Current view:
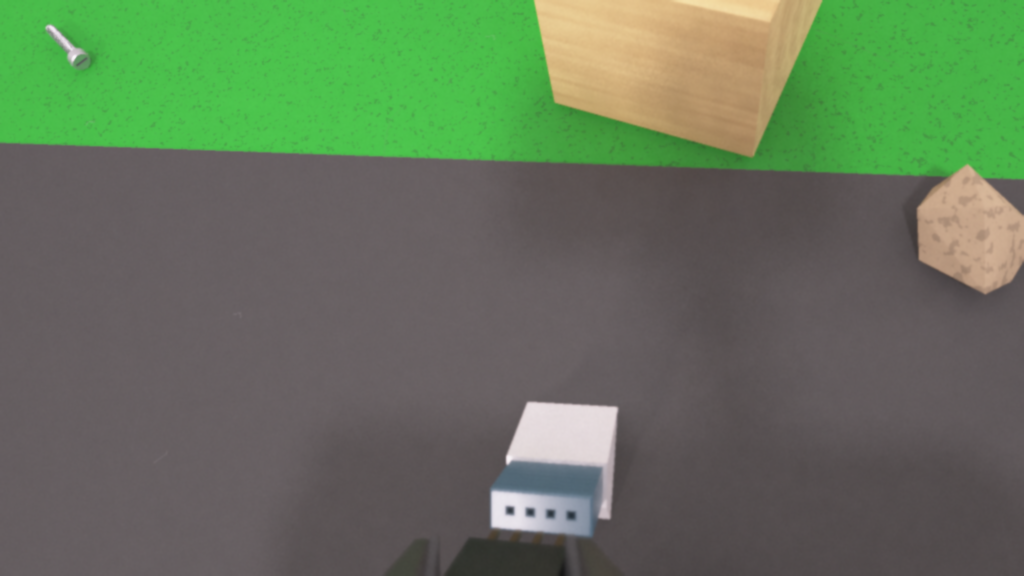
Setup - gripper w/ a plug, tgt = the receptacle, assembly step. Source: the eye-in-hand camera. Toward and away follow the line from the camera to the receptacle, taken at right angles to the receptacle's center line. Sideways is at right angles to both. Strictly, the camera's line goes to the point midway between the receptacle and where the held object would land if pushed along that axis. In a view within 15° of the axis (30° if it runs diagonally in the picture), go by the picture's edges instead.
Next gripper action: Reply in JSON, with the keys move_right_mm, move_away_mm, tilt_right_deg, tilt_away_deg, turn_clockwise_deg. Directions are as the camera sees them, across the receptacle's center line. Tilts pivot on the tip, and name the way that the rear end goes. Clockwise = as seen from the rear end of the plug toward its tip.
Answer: {"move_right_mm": 0.1, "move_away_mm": 0.0, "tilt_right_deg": 0, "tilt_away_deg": 0, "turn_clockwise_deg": 0}
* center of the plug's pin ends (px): (529, 533)
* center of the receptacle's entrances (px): (540, 513)
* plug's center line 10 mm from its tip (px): (516, 558)
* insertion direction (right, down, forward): [0.22, -0.10, 0.97]
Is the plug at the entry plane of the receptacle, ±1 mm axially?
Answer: no
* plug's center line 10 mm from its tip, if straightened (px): (516, 558)
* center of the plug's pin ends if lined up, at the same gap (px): (530, 533)
